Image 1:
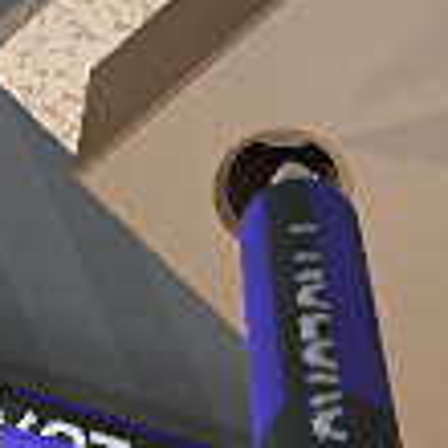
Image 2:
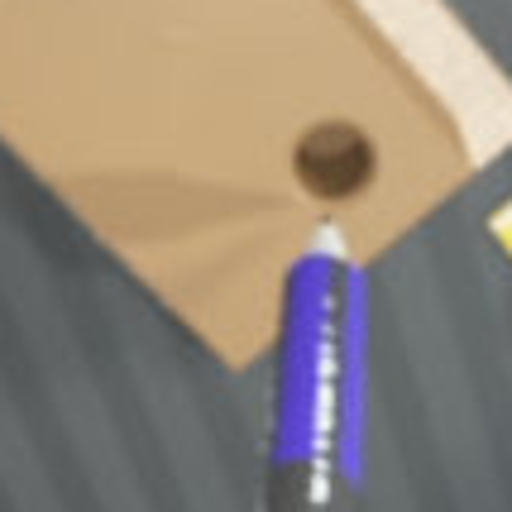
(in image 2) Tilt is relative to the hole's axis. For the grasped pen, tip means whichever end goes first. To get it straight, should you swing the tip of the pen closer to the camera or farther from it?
farther
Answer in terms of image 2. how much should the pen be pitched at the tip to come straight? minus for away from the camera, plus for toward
-7°
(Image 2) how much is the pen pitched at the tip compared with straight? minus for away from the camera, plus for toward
+7°
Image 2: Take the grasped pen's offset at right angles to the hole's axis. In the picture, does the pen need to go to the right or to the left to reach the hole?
It needs to go to the right.
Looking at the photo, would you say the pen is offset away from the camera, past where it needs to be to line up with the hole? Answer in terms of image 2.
Yes
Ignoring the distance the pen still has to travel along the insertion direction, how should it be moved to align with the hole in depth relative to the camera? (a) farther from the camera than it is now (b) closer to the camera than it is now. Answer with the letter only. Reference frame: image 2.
b
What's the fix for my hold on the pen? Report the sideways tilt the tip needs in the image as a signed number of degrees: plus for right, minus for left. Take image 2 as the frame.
-4°
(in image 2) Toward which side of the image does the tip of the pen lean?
Right
